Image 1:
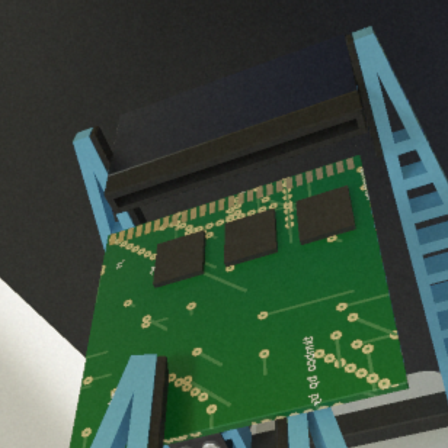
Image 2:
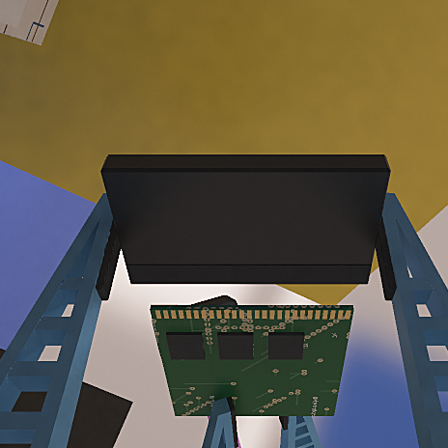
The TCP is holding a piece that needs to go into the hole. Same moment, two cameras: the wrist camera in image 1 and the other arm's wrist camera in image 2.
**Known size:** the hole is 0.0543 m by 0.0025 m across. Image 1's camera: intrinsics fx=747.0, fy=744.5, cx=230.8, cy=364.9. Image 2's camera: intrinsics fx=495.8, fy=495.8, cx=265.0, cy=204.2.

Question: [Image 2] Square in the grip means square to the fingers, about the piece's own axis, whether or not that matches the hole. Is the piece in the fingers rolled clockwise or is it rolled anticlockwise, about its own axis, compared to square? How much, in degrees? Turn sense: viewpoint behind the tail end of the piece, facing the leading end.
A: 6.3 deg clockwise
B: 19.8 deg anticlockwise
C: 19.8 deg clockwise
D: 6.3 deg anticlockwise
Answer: B
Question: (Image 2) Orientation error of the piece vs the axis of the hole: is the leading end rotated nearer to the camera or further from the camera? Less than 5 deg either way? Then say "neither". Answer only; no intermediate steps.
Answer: neither
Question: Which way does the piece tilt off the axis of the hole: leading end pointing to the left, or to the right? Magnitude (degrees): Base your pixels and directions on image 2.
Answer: 0.1 deg right
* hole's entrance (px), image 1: [231, 165]
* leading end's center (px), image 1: [229, 199]
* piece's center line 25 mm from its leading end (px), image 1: [228, 282]
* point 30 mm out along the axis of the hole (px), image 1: [230, 256]
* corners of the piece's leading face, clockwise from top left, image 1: [111, 233], [355, 155], [357, 162], [114, 239]
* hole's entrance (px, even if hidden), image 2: [249, 276]
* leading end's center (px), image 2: [251, 306]
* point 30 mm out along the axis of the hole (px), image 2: [251, 346]
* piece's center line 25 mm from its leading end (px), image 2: [253, 360]
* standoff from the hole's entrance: 12.0 mm
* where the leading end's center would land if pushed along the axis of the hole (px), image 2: [251, 276]
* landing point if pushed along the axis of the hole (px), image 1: [229, 166]
